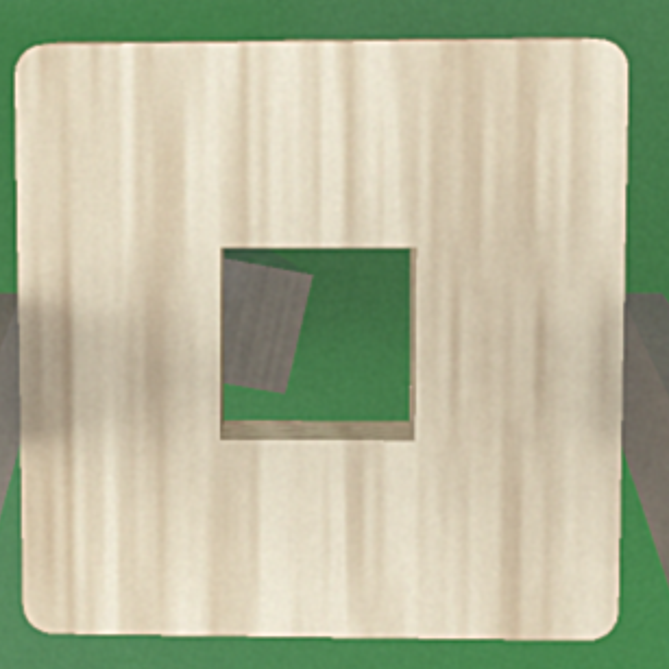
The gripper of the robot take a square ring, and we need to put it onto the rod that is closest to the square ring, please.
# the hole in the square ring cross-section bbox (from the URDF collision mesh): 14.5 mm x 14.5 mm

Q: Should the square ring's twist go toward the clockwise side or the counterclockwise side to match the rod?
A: clockwise
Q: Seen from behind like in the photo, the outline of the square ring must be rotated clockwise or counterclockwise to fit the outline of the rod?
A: clockwise
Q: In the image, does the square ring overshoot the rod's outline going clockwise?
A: No.
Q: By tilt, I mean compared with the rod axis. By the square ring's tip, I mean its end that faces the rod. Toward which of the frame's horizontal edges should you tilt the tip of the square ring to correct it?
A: Toward the top edge
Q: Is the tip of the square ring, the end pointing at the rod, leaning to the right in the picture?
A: Yes
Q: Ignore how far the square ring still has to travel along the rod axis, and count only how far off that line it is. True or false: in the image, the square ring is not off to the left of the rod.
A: True
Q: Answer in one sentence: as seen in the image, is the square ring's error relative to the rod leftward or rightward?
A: Its error is rightward.
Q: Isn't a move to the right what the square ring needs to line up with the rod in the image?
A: No
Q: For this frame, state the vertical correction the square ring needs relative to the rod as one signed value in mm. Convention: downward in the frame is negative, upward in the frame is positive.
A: -3.5 mm
